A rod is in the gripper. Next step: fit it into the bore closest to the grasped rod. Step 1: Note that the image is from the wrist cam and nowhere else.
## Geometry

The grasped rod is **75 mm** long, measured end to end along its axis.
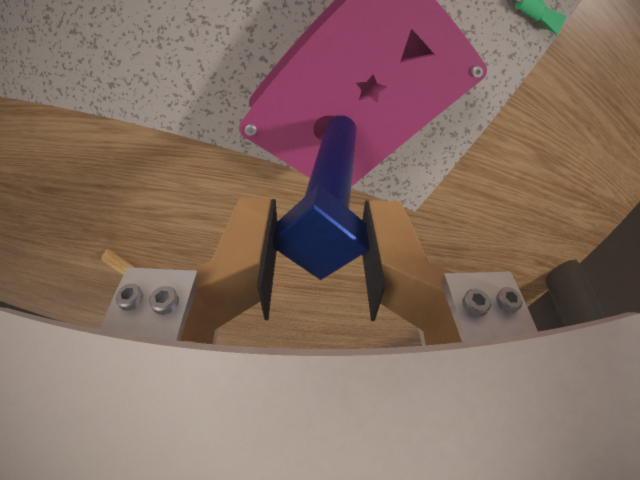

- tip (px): (341, 129)
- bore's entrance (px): (328, 129)
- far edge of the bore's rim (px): (331, 141)
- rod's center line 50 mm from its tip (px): (328, 191)
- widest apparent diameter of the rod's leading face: 30 px
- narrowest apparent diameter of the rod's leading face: 27 px
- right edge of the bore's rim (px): (344, 126)
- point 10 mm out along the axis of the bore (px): (330, 140)
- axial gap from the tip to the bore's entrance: 1.8 mm
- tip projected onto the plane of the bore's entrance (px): (340, 127)
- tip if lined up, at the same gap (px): (329, 130)
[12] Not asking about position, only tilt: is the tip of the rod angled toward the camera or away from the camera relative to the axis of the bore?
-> away
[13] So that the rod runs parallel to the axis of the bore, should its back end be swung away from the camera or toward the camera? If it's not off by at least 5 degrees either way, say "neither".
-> away
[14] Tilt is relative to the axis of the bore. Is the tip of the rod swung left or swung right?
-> It's swung right.
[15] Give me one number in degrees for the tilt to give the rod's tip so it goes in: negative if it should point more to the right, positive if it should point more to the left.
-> +9°
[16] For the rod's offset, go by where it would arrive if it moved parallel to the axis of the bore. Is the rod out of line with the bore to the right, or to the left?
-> right
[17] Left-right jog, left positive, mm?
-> 5.4 mm
